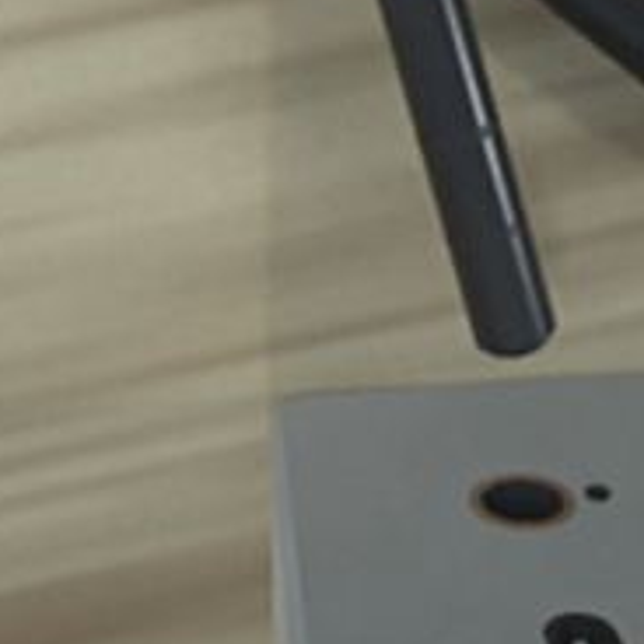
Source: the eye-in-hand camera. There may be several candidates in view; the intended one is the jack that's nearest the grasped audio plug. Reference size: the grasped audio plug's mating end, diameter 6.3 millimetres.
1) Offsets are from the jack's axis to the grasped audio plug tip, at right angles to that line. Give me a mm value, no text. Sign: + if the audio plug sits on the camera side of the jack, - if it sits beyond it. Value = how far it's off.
4.7
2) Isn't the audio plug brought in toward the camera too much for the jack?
Yes
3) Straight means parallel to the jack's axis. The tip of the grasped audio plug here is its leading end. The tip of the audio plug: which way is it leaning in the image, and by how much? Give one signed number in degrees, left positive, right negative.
-15°
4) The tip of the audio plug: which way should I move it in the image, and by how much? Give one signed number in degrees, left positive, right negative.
15°
